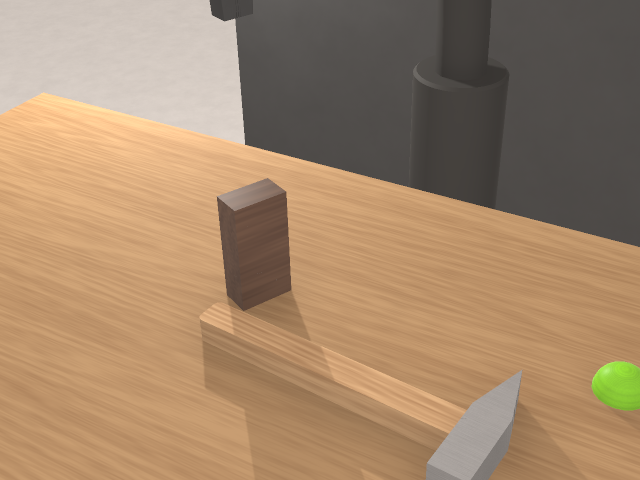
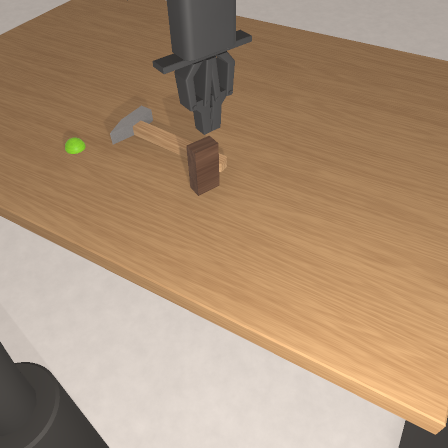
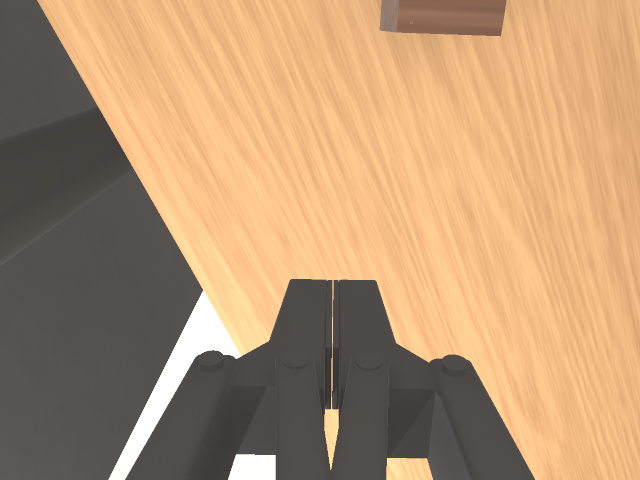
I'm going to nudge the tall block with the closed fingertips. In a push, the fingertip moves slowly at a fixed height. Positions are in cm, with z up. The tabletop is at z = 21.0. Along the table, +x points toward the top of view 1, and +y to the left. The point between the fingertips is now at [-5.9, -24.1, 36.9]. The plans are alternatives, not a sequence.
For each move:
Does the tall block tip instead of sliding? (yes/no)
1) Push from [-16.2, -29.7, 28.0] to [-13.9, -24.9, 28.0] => yes
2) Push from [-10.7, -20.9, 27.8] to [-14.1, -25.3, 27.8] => yes
